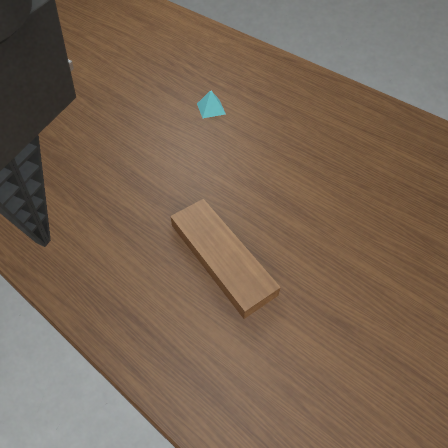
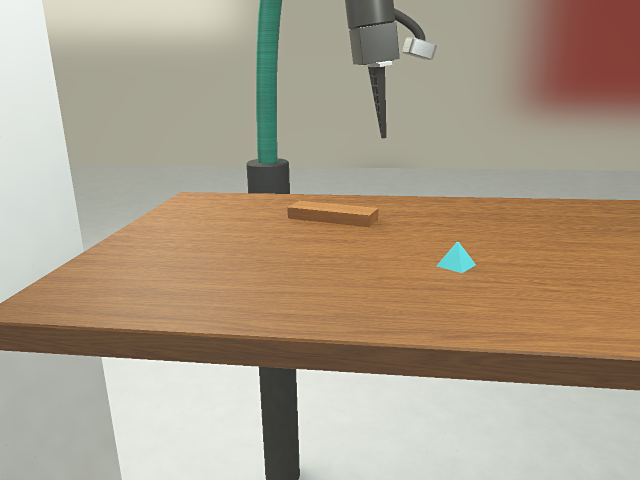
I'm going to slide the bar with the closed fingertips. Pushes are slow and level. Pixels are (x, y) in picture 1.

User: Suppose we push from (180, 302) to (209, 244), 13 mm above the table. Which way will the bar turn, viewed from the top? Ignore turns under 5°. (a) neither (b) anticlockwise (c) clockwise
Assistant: c
